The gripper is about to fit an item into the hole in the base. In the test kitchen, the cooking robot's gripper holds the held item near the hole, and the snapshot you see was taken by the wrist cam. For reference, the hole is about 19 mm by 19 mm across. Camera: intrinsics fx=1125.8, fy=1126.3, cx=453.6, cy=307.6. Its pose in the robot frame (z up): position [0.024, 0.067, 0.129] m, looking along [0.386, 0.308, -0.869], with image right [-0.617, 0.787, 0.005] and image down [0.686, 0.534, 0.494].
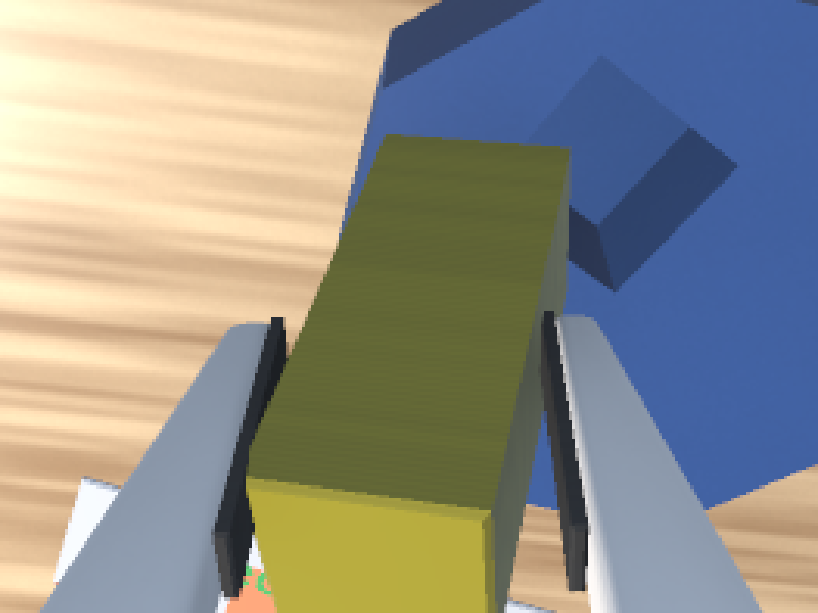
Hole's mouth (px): (608, 180)
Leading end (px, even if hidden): (481, 211)
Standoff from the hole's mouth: 0.39 cm
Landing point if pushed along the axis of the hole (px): (480, 196)
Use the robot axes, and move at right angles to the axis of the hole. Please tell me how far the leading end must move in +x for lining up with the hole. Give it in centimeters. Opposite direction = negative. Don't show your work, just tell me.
-0.95
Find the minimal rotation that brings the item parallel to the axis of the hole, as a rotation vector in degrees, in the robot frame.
[-1, -18, 0]
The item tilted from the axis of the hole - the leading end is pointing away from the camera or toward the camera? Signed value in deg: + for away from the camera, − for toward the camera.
-11
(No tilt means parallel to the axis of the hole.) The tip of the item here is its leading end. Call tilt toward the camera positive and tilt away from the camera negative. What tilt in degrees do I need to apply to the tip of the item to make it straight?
-11°
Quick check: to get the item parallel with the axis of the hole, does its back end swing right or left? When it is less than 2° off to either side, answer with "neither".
Right
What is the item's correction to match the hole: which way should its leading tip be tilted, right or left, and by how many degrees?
Left, 14 degrees
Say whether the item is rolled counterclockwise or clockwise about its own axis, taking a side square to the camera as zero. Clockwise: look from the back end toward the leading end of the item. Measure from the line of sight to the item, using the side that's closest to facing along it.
Counterclockwise
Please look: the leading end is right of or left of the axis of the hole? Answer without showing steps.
Left
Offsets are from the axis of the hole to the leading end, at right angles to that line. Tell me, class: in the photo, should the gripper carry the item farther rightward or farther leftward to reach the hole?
It should carry it farther rightward.
